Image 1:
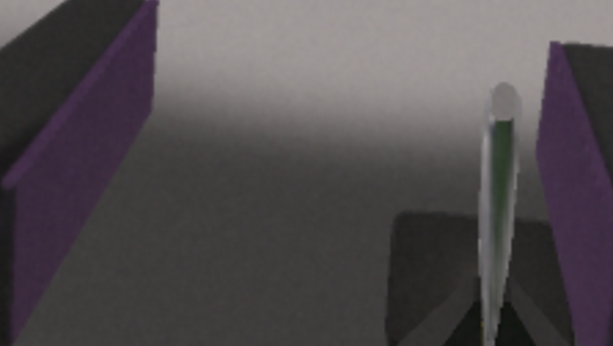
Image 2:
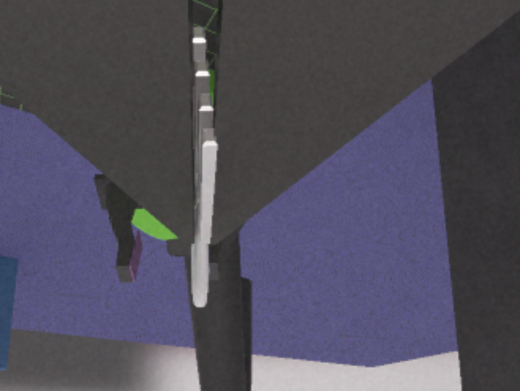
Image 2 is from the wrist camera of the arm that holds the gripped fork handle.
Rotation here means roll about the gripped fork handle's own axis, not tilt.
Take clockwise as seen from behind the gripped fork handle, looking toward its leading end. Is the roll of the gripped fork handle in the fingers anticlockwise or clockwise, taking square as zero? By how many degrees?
Anticlockwise, 6°
